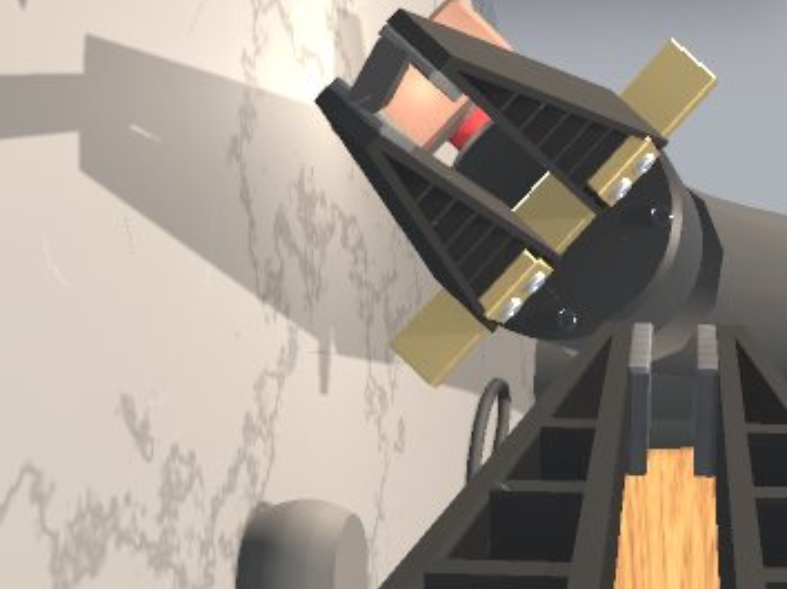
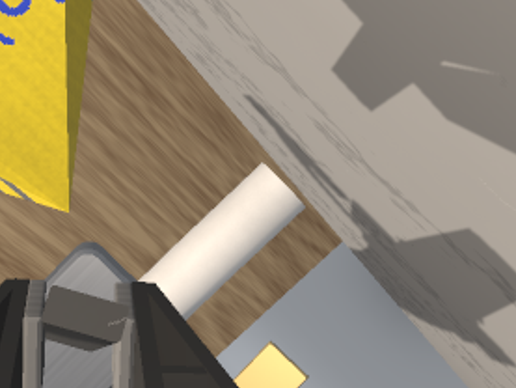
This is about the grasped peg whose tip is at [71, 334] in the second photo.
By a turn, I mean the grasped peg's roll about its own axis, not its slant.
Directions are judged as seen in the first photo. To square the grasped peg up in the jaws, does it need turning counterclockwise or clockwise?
clockwise
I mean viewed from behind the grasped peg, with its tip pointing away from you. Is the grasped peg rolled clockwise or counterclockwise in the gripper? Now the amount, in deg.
14° clockwise
